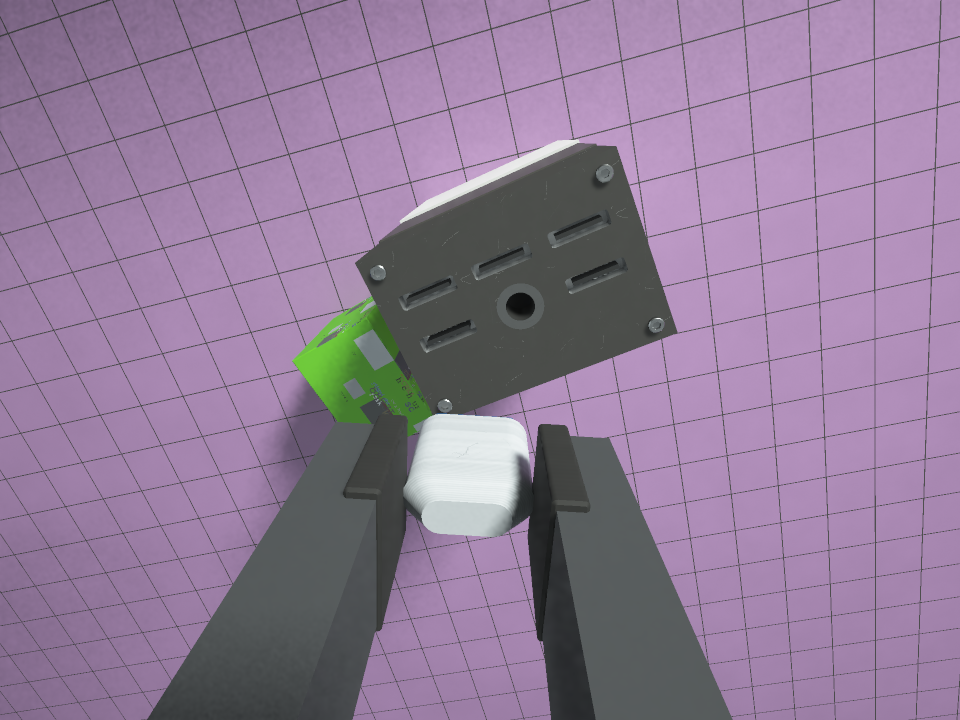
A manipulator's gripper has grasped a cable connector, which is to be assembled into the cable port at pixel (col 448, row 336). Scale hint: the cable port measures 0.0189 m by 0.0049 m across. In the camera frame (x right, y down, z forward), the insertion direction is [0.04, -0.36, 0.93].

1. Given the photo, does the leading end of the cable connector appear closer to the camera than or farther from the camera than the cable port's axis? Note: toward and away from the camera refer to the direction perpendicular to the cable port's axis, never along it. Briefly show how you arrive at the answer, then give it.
Tip at x=474, y=423, cable port at x=448, y=336
Gap along the axis ≈ 52.4 mm
Pushed straight in, it lands at x=481, y=347
Its miss has a component of 5.4 px farther from the camera
Scale that way ≈ 2.92 px/mm
Offset = 5.4 / 2.92 = 1.8 mm
Answer: Farther
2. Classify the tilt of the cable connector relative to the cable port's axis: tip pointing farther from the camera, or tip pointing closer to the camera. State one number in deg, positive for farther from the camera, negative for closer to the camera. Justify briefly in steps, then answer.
Tip at x=474, y=423
30 mm back along its center line: x=468, y=492
If it were straight, that would be at x=466, y=499
The difference has a component of 7.0 px closer to the camera
At about 4.54 px/mm, that's 7.0 / 4.54 = 1.5 mm
Its rear end leans asin(1.5 / 30) = 3° that way, so its tip points farther from the camera
Answer: +3
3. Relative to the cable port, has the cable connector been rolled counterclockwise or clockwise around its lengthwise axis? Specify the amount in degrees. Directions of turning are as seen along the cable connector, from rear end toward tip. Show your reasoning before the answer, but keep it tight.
Across its tip, its midline runs from x=435, y=421 to x=513, y=426
Matched to the cable port, that would run from x=438, y=437 to x=510, y=409
So it's rolled about 27° clockwise
Answer: 27° clockwise
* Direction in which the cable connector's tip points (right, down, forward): [0.02, -0.32, 0.95]
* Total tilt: 3°
